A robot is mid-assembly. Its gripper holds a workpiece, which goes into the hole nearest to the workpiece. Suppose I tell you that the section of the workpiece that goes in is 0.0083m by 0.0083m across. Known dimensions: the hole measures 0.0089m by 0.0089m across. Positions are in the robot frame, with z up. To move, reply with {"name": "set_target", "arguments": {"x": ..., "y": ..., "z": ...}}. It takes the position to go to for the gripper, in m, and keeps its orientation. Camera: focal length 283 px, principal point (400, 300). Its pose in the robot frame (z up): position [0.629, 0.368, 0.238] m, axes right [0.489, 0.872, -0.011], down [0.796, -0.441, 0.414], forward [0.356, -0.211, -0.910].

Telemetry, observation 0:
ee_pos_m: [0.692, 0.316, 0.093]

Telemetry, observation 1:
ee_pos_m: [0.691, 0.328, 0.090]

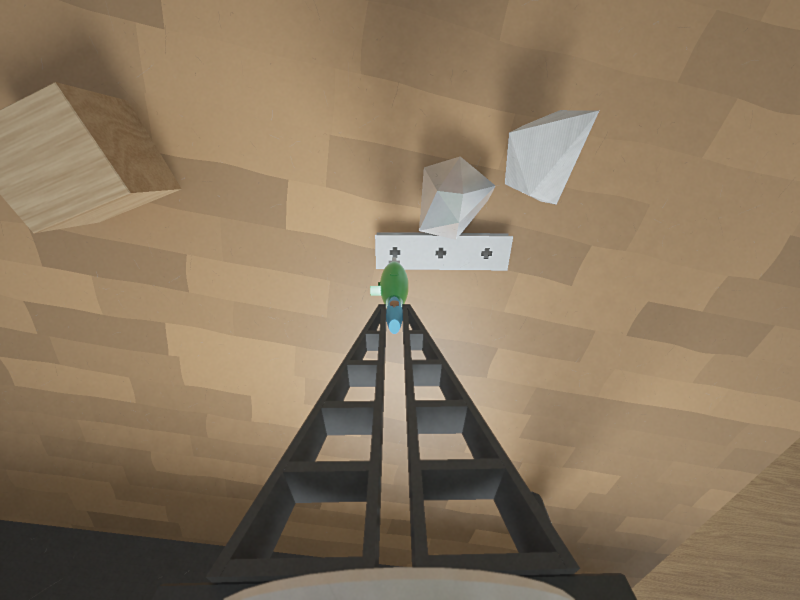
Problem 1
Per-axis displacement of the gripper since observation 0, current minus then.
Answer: [-0.001, 0.012, -0.003]

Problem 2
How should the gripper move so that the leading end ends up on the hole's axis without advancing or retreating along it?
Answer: {"name": "set_target", "arguments": {"x": 0.690, "y": 0.329, "z": 0.090}}

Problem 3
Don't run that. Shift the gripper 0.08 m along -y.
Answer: {"name": "set_target", "arguments": {"x": 0.691, "y": 0.248, "z": 0.090}}
